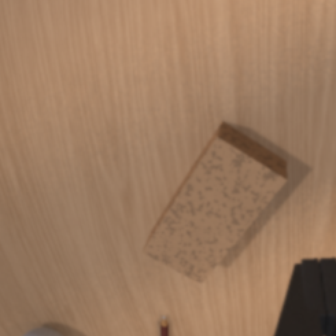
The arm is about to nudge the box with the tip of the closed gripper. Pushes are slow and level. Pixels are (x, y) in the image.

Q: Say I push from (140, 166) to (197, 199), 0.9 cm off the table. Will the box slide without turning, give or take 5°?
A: Yes.

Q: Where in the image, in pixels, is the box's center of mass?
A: (210, 209)

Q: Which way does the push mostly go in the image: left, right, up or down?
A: right
